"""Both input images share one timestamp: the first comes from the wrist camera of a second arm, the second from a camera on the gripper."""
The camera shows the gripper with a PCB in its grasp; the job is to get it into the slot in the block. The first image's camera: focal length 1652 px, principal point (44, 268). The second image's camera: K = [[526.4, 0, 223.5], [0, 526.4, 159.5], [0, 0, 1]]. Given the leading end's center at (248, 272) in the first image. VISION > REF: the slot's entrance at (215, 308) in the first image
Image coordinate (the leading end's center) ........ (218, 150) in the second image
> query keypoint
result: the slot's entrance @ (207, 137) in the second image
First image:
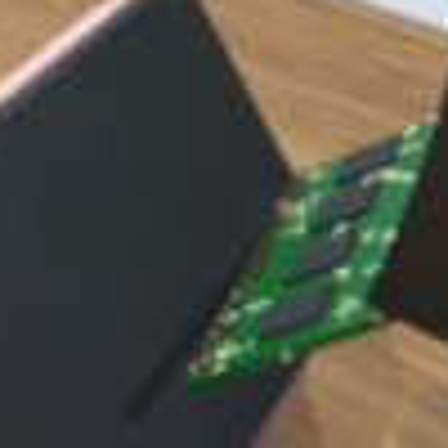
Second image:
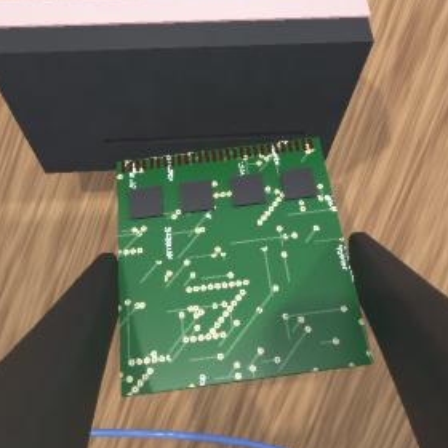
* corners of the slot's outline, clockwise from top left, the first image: (280, 208), (290, 226), (135, 429), (123, 409)
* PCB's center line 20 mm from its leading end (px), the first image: (375, 223)
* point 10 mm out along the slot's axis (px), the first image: (275, 287)
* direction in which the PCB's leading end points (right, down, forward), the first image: [-0.77, 0.32, 0.56]
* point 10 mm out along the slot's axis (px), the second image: (209, 166)
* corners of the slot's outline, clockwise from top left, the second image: (105, 139), (308, 130), (306, 136), (107, 144)
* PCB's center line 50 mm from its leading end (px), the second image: (240, 325)
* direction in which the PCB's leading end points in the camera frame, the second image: [-0.12, -0.86, 0.49]
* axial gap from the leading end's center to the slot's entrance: 6.0 mm
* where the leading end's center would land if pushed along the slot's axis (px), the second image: (216, 132)
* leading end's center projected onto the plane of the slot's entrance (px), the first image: (213, 284)

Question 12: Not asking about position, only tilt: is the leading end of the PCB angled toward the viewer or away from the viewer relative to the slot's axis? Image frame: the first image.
toward

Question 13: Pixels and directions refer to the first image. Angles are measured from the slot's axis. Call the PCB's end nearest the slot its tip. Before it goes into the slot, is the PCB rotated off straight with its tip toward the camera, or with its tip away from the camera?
It's rotated with its tip toward the camera.

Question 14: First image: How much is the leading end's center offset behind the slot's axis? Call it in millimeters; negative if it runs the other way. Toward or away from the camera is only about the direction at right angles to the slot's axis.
+1.7

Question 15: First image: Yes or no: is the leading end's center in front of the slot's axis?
no

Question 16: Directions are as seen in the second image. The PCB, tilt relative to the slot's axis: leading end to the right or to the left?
left
